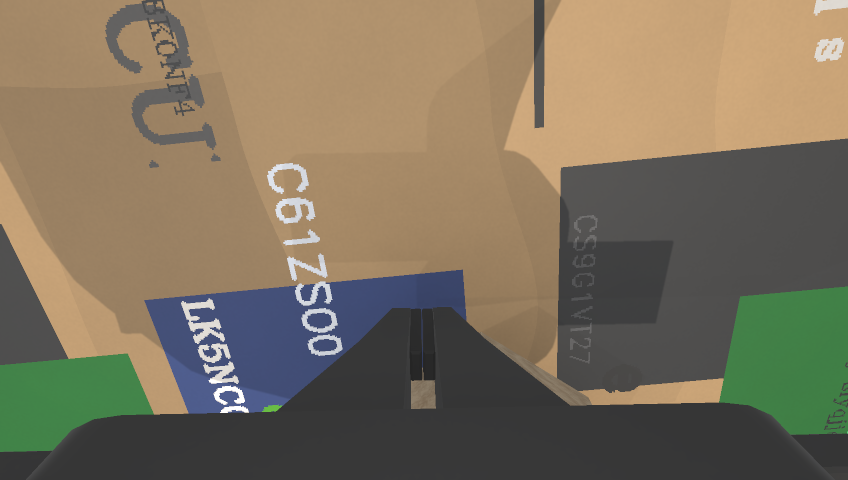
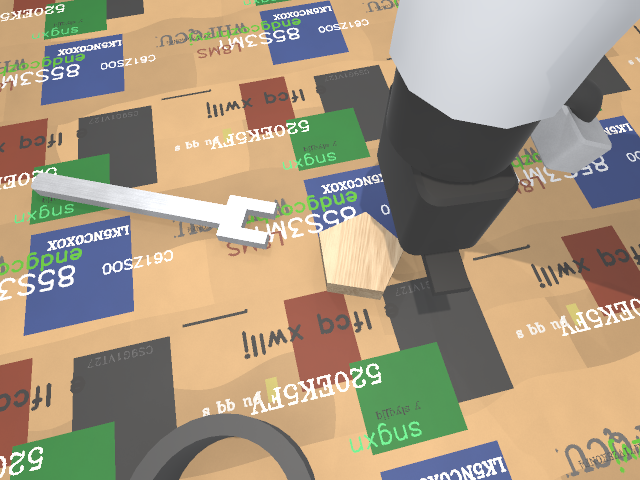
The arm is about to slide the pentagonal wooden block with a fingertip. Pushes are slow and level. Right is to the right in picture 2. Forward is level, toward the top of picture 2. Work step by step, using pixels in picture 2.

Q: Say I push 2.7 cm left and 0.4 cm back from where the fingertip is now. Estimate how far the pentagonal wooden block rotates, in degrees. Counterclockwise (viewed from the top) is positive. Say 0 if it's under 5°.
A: Center of mass: [359, 257]
Path: [409, 231] to [373, 236]
Looking along the push, its line passes 1.5 cm right of the center of mass.
Pushing on the right turns it counterclockwise.
Answer: 10
